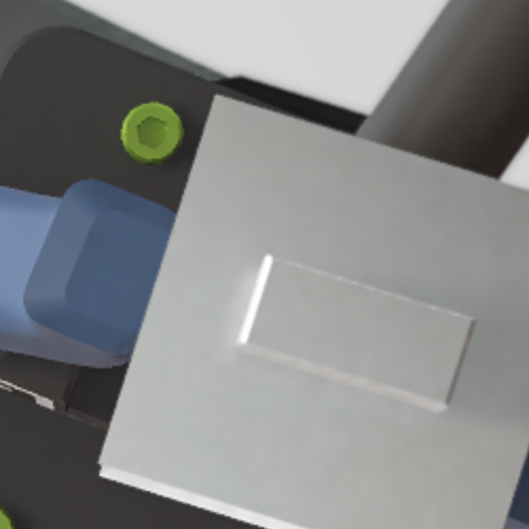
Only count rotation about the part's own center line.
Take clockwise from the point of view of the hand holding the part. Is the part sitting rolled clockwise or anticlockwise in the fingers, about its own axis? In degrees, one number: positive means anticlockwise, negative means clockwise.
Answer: -5
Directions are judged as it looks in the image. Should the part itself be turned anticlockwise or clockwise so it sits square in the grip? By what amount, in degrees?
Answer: clockwise, 5°
